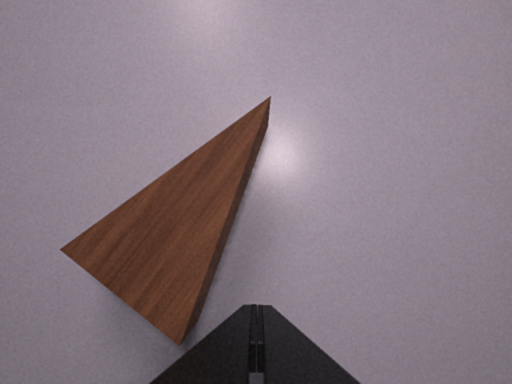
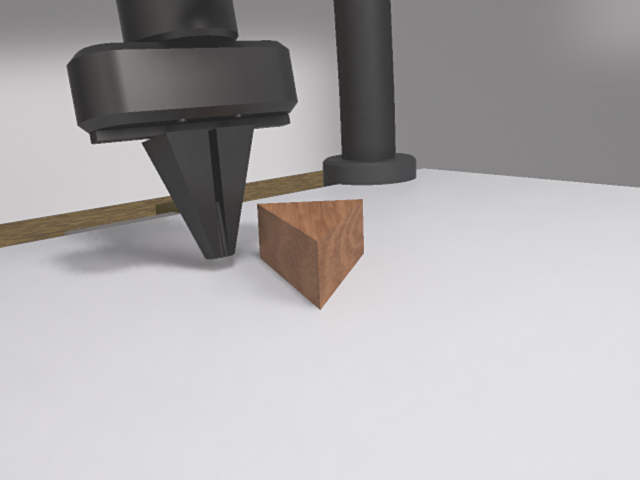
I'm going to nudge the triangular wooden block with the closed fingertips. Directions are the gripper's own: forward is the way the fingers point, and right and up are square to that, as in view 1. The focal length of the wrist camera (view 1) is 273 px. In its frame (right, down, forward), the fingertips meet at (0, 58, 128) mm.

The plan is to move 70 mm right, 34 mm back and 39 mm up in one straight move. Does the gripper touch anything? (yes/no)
no

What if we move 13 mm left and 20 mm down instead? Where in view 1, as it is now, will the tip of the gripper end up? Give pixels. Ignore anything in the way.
(228, 357)

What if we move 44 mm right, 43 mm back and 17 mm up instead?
(398, 329)
